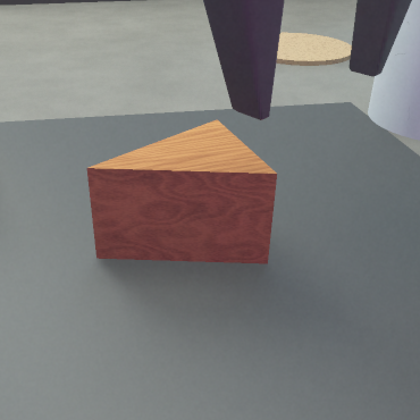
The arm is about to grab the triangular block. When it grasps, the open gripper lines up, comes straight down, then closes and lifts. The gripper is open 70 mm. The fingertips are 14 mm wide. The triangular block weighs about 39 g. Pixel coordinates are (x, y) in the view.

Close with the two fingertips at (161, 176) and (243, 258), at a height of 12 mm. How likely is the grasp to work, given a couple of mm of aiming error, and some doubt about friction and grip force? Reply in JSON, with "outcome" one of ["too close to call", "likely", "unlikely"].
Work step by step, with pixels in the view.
Way in: clear.
The fingers overlap it by 28 mm from their tips.
Width at the pads: 42 mm
Once gripped, the pads press on it about 25° from head-on.
Weight: about 39 g
Center of mass: (194, 196), 2 mm horizontally from the middle of where it's gripped
The pads can hold that.
Answer: {"outcome": "likely"}
